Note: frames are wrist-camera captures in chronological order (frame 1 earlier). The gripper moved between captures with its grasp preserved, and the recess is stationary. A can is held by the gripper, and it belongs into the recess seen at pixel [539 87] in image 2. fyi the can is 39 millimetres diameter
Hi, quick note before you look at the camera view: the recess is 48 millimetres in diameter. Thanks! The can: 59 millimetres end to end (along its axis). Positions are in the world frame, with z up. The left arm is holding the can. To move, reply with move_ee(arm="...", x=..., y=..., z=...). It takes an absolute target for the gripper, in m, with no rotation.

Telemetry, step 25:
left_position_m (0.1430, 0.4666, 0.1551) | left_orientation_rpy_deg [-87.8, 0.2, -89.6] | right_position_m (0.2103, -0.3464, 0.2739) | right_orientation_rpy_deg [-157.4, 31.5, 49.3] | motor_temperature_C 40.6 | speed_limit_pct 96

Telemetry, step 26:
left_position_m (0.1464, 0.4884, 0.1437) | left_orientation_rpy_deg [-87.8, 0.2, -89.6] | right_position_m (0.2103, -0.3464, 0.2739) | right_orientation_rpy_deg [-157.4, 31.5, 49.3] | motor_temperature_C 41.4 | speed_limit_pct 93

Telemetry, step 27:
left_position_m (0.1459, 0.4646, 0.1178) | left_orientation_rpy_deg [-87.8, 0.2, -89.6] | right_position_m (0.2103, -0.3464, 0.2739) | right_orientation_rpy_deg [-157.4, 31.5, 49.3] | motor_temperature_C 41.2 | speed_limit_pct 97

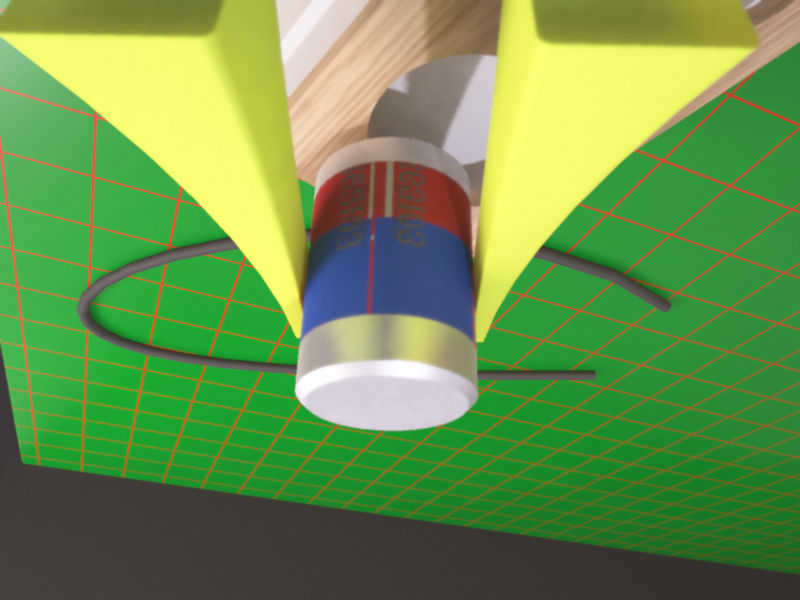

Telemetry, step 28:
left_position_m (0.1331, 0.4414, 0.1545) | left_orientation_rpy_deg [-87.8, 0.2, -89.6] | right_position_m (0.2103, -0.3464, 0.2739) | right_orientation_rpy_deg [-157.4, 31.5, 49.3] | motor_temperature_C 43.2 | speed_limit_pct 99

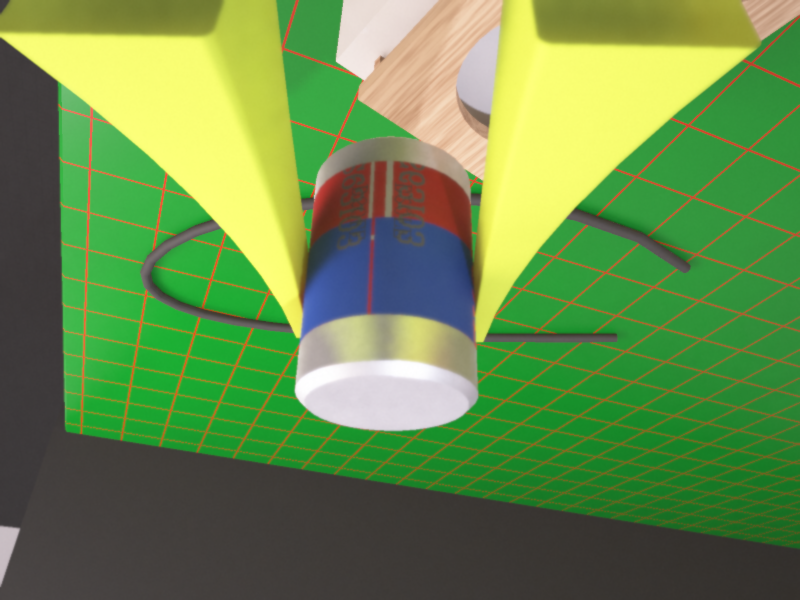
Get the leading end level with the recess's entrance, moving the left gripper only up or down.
move_ee(arm="left", x=0.1331, y=0.4414, z=0.1150)

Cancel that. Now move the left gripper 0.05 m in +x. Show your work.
Now at (0.1331, 0.4414, 0.1545)
Move by (0.0500, 0.0000, 0.0000)
x: 0.1331 + 0.0500 = 0.1831
y: 0.4414 + 0.0000 = 0.4414
z: 0.1545 + 0.0000 = 0.1545
Answer: move_ee(arm="left", x=0.1831, y=0.4414, z=0.1545)
